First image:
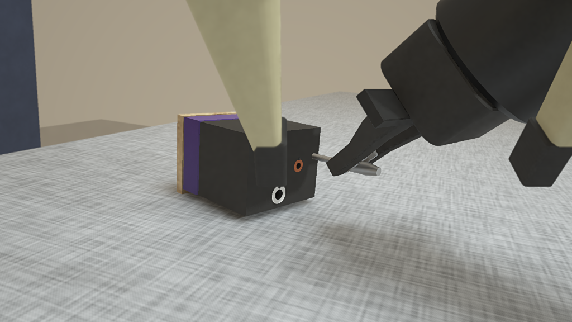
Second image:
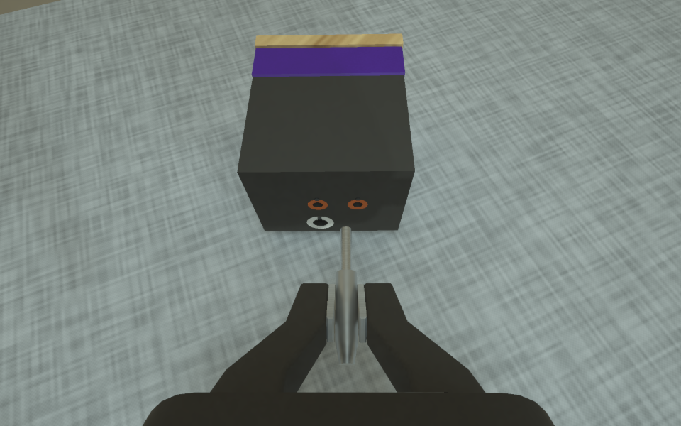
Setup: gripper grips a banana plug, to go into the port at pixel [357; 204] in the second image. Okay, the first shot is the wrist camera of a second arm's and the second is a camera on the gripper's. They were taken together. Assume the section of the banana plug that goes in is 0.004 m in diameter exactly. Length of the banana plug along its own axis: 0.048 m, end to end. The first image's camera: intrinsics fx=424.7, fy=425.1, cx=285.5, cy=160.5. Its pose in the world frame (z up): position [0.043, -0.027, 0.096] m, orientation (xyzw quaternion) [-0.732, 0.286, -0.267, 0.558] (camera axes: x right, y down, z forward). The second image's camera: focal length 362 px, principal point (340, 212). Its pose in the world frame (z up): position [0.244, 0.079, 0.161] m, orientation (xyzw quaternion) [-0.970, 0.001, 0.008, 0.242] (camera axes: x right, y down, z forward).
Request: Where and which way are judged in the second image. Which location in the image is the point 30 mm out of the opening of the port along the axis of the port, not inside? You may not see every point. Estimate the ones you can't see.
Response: (359, 272)

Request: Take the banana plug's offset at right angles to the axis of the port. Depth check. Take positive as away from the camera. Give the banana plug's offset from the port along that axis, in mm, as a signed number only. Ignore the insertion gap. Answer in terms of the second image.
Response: -10.7

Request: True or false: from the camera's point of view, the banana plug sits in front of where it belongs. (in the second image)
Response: True

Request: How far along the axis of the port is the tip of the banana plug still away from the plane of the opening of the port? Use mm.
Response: 15.8 mm

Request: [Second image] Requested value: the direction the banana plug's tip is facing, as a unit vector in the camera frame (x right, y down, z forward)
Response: [0.00, -0.87, 0.49]

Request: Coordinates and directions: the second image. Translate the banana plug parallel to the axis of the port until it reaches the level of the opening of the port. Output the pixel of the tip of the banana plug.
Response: (345, 191)

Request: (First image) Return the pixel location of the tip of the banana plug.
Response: (312, 156)

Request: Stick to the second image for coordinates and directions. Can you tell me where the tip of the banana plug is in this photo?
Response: (345, 227)

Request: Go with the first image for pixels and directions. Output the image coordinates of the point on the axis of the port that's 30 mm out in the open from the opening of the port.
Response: (334, 176)

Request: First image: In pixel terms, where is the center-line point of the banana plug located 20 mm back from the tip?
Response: (338, 162)

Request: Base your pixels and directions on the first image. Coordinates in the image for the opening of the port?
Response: (298, 165)

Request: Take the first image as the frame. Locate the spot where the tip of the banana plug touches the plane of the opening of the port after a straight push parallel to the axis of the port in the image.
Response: (294, 151)

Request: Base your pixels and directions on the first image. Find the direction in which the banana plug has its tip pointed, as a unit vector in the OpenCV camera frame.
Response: [-0.72, -0.19, 0.67]

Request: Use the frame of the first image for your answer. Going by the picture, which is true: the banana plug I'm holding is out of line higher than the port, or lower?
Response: higher
